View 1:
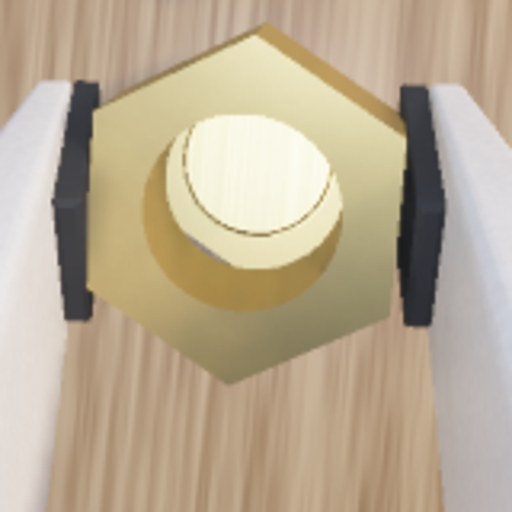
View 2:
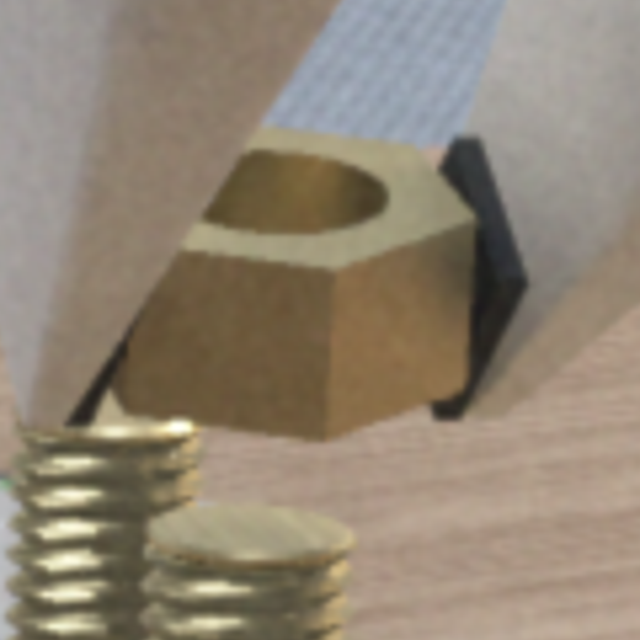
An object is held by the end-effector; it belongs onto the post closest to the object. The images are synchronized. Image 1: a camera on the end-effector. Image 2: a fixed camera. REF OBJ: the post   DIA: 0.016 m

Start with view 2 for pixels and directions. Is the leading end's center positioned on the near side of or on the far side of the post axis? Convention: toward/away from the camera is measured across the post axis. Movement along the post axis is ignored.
near side
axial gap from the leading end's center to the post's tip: 12.7 mm
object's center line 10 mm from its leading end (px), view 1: [245, 204]
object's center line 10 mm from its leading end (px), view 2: [273, 238]
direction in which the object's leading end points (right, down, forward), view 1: [0.12, -0.13, 0.98]
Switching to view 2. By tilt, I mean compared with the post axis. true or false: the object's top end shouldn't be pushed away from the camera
false
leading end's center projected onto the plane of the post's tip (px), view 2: [258, 533]
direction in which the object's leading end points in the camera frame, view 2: [-0.02, 0.90, 0.44]
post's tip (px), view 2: [250, 528]
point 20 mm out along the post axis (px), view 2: [262, 263]
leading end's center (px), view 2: [266, 365]
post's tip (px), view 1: [258, 160]
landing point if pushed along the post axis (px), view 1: [257, 177]
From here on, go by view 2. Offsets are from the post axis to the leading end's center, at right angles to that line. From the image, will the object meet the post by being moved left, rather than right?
Yes
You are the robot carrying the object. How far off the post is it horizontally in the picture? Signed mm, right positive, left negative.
+0.6 mm
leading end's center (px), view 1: [254, 181]
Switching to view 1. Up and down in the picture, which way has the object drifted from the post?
Down
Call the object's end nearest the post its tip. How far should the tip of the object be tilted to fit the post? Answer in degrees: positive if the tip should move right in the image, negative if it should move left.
-3°
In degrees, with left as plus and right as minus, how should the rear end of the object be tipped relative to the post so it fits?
-3°
